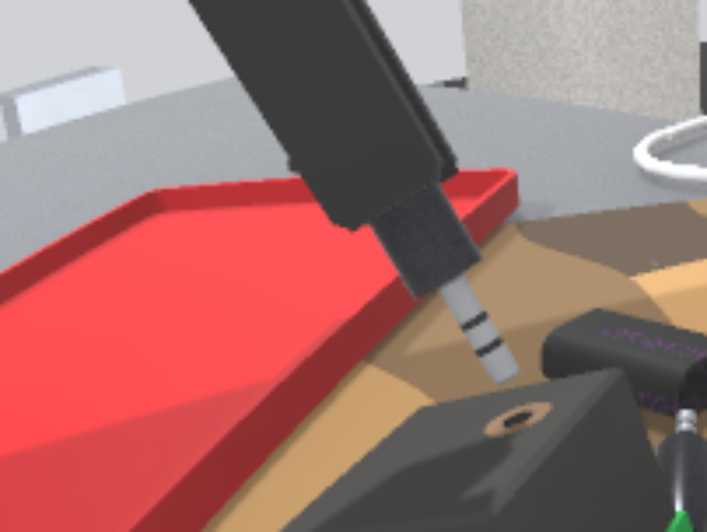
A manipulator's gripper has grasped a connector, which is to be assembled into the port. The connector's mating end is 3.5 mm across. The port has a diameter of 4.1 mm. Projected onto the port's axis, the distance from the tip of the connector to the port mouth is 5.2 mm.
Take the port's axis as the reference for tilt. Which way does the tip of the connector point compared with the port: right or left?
Right
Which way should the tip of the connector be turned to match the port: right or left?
Left
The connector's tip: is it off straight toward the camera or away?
Toward, by 6°.
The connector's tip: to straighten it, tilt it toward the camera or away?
Away, by 6°.
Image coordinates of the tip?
[509, 379]
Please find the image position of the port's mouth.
[517, 418]
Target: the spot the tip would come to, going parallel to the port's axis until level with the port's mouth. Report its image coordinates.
[524, 417]
